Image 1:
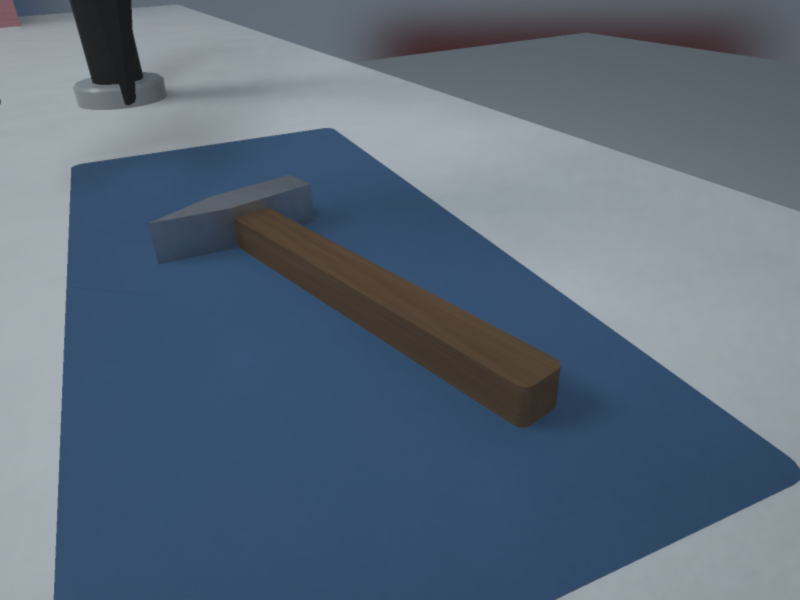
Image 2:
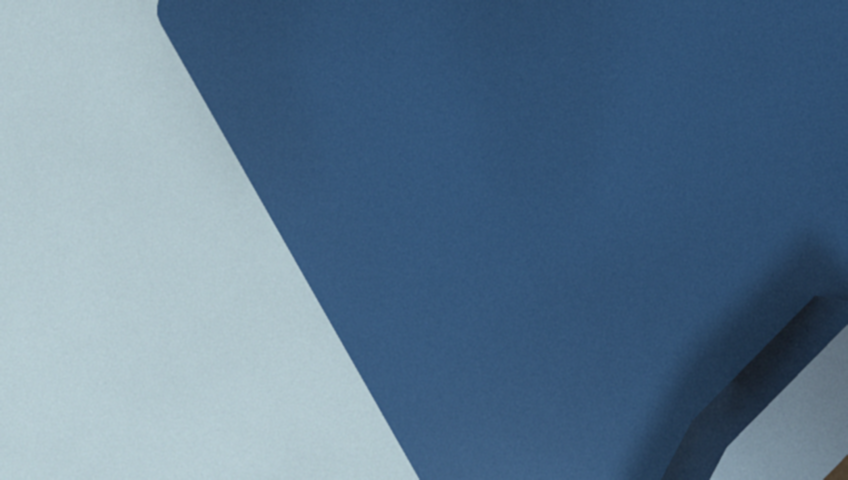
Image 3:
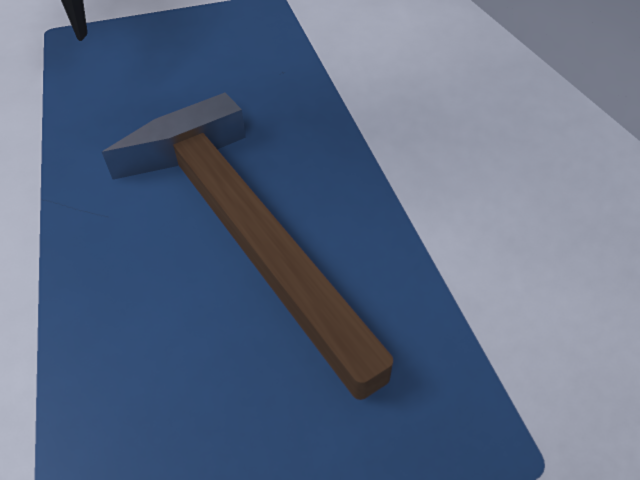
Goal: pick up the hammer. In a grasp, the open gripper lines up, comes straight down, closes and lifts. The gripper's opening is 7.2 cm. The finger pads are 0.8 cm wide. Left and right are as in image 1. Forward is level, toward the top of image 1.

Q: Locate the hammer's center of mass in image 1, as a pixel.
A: (259, 222)
